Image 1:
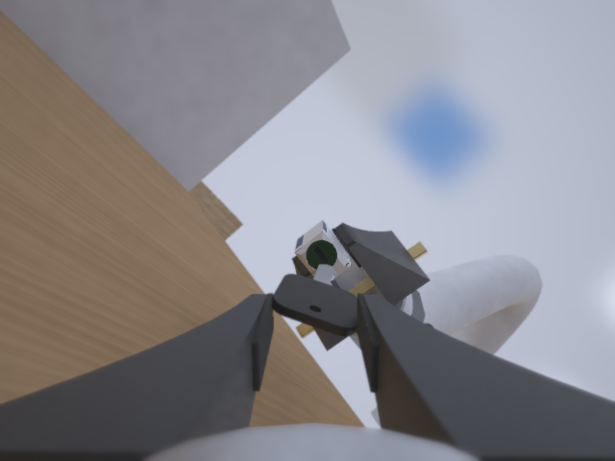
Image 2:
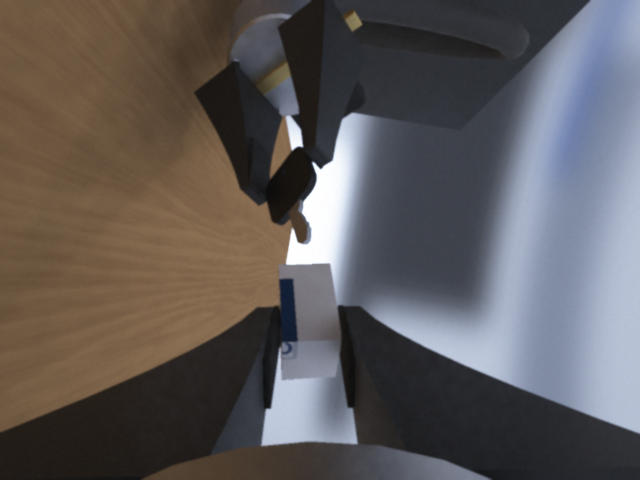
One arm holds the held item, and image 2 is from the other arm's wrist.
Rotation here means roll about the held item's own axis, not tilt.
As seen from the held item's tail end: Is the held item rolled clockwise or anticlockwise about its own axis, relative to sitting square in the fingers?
Clockwise

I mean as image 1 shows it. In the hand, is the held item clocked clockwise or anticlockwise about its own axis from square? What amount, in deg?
Clockwise, 17 degrees

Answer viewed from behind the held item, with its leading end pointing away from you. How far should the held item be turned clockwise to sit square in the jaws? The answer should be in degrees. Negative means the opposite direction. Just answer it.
-17

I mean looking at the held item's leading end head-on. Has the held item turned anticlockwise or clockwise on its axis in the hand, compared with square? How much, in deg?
Anticlockwise, 17 degrees
